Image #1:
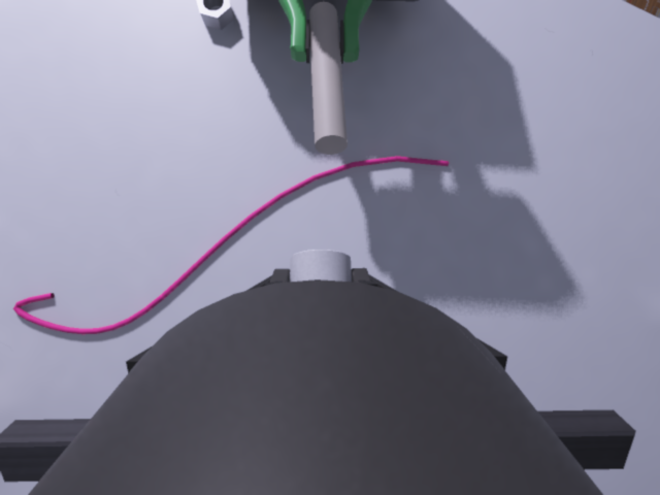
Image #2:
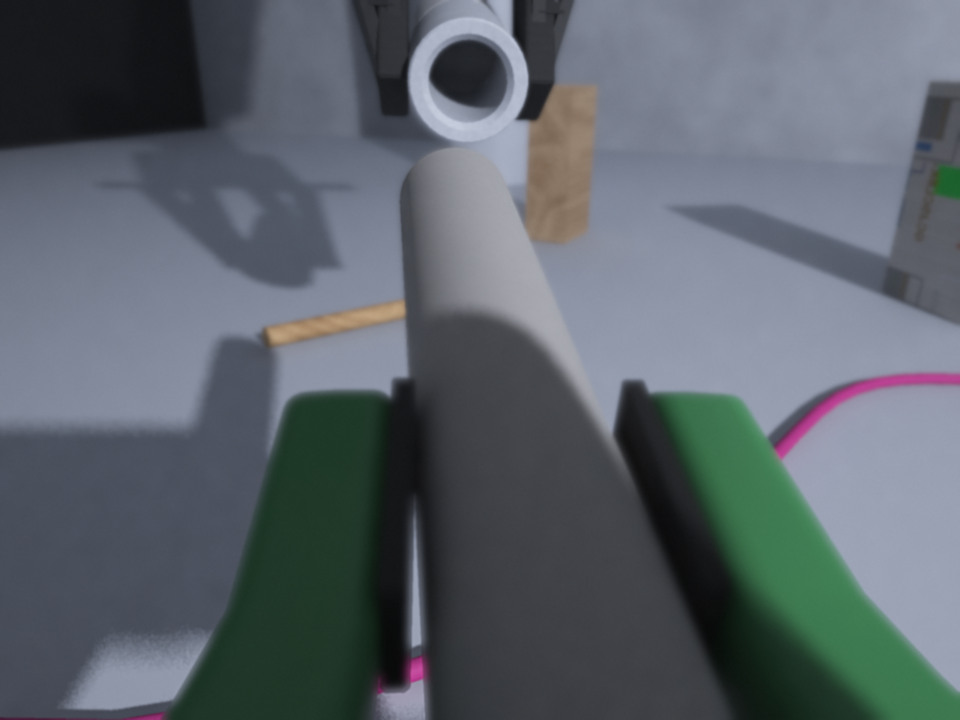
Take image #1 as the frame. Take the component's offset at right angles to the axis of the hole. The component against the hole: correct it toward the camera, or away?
toward the camera
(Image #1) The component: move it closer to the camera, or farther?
Closer
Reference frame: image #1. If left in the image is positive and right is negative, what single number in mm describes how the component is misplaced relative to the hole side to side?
-4.6 mm
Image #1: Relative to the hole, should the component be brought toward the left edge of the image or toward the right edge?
It should be brought toward the left edge.
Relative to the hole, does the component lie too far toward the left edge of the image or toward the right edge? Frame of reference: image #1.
It lies too far toward the right edge.
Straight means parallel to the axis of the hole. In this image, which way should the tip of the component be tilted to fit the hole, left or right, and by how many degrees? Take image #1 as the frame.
Left, 2 degrees
